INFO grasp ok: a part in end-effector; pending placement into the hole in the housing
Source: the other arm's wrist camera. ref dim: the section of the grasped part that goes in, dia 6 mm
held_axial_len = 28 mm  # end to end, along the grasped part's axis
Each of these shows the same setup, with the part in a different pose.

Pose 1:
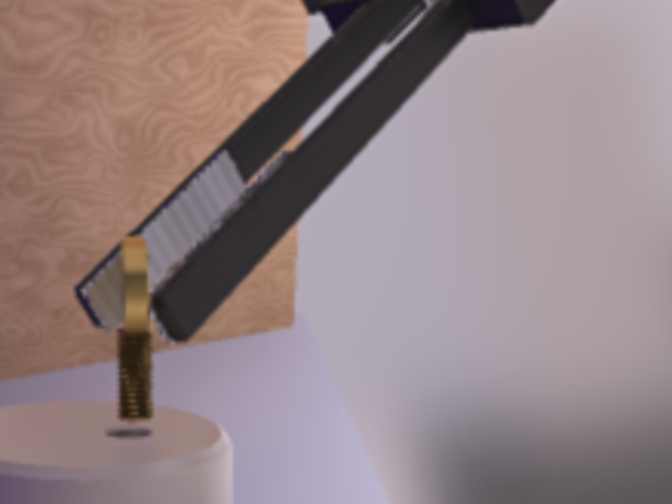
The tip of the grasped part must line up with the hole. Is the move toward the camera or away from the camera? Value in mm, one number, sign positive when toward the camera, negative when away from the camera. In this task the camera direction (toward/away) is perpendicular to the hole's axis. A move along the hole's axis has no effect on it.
-1.4

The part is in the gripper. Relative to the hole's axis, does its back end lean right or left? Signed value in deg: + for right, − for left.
0

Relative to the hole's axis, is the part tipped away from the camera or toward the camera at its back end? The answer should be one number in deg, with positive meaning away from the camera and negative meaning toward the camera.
0
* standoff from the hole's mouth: 2.5 mm

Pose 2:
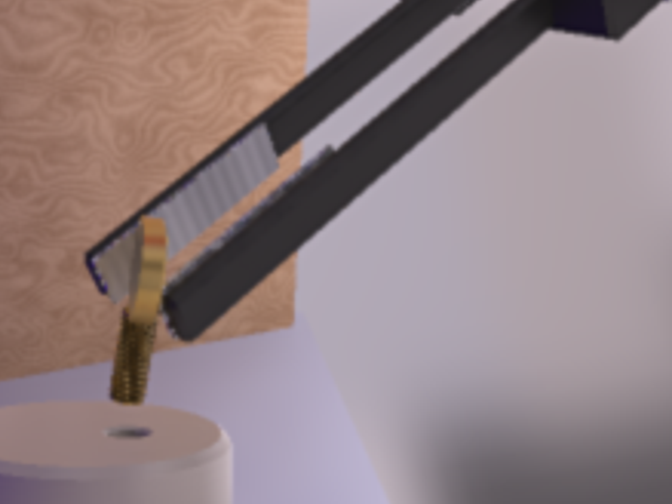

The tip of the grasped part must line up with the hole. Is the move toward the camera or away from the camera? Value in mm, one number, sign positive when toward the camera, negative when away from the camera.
-3.8

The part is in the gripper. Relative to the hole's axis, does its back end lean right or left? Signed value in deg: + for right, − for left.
9

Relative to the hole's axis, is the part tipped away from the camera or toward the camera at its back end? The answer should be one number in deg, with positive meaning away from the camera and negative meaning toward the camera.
-11
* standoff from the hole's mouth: 6.1 mm

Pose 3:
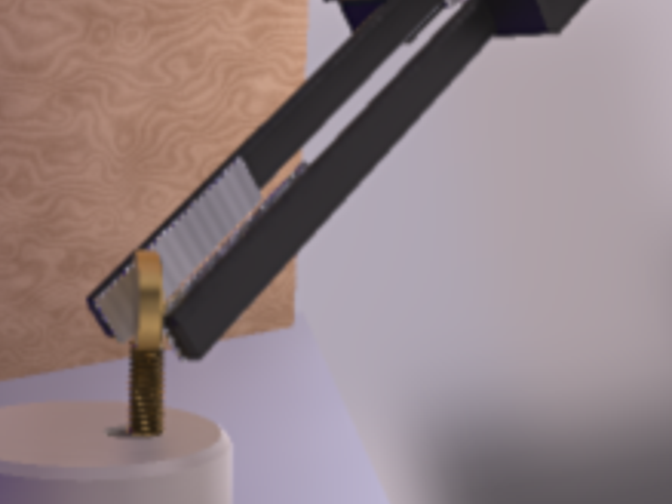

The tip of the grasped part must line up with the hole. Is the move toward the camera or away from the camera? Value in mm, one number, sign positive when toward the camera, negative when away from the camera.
-1.3

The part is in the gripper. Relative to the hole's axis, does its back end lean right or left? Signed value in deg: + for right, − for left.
1

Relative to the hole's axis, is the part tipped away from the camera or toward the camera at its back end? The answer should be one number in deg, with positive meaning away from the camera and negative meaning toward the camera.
-3
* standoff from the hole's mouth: 0.3 mm
